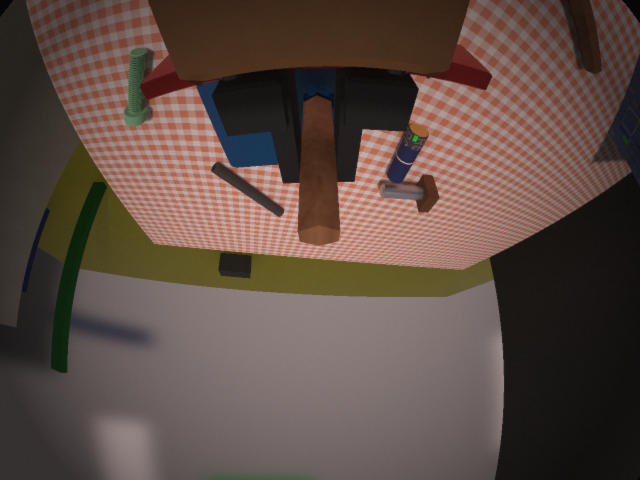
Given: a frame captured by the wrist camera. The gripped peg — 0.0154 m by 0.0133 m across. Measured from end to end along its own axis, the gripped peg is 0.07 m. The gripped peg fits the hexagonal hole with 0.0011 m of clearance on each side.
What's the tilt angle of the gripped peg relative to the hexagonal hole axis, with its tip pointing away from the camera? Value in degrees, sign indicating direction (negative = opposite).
0

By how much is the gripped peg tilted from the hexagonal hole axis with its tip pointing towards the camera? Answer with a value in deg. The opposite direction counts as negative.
0

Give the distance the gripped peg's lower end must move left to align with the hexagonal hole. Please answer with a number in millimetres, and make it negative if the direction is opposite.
-1

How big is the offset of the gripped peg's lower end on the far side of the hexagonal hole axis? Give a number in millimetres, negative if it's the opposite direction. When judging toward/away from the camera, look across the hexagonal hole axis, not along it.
0
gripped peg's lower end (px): (317, 107)
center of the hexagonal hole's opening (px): (318, 100)
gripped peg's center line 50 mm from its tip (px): (318, 186)
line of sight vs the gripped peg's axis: 35°
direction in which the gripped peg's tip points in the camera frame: [-0.01, -0.92, 0.38]
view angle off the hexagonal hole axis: 33°
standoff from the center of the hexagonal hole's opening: 7 mm
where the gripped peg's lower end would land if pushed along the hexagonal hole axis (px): (317, 100)
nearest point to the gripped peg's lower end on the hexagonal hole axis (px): (319, 107)
